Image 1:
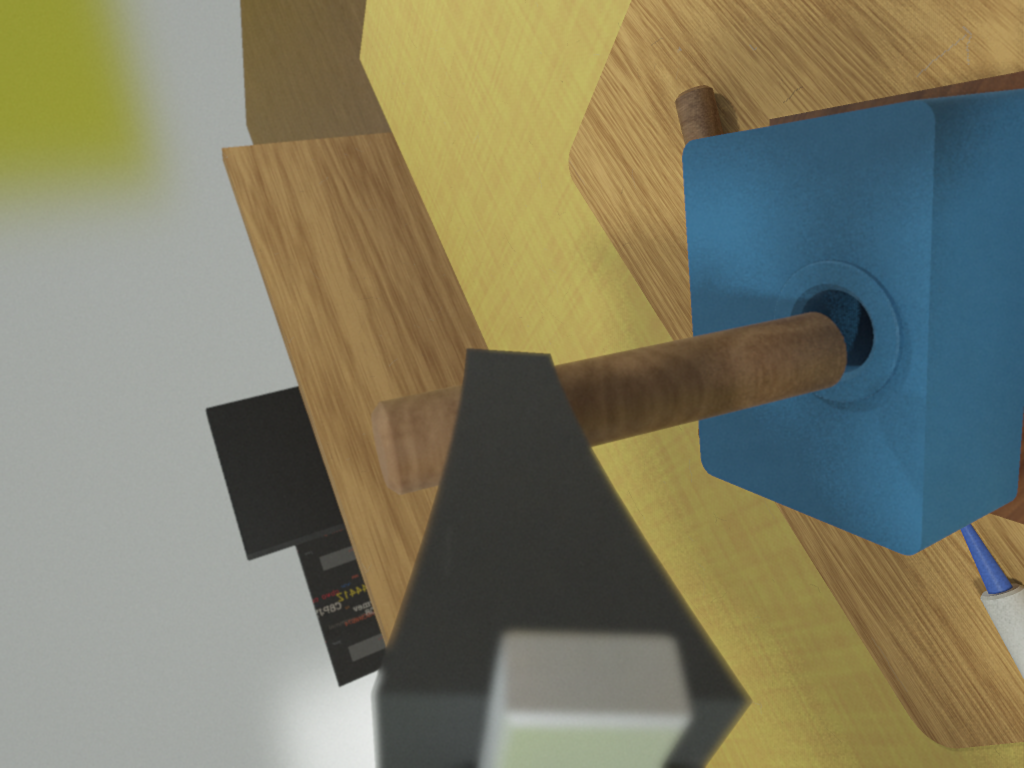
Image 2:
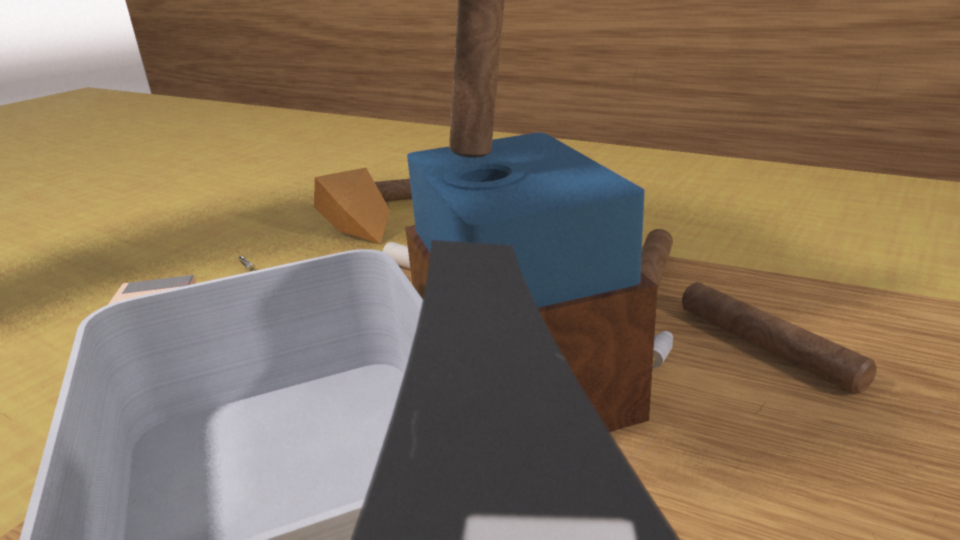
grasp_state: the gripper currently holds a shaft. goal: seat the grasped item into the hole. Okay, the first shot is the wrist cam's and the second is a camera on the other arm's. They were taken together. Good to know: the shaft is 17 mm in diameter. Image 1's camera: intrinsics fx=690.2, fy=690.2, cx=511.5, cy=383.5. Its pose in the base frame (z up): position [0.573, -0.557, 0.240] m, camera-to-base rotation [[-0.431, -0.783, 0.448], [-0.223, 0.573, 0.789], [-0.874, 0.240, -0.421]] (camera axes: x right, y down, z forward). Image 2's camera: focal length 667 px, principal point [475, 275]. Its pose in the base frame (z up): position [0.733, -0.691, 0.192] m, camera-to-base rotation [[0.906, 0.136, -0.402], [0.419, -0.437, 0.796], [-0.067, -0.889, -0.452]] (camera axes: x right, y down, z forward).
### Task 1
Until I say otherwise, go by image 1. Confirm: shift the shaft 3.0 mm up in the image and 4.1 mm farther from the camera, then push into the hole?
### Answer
Not yet. Tilt the shaft's tail end 3.9° down in the image and 7.6° closer to the camera, pivoting on its leading end. Then make that move, and push it straight in.

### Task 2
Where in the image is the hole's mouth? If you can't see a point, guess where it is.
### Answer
[829, 333]

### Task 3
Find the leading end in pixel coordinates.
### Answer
[822, 349]

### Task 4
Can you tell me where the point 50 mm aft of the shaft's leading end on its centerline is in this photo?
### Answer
[620, 395]

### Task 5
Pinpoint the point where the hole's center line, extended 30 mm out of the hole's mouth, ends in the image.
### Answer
[733, 362]

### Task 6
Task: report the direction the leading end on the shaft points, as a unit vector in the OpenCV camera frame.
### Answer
[0.94, -0.20, 0.29]

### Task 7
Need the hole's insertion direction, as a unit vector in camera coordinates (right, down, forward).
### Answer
[0.87, -0.24, 0.42]

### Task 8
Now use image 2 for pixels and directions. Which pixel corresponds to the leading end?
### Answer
[470, 153]

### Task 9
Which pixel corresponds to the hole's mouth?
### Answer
[483, 172]

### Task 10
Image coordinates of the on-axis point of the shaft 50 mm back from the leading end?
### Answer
[479, 20]

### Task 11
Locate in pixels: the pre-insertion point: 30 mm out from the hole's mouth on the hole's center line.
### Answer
[479, 98]

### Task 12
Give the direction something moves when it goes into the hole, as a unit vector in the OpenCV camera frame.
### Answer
[0.07, 0.89, 0.45]

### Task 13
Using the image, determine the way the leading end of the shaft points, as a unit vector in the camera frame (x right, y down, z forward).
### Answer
[-0.08, 0.90, 0.42]

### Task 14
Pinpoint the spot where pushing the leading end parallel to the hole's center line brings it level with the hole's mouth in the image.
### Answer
[471, 173]

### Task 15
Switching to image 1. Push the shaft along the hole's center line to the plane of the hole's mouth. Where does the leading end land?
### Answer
[849, 340]
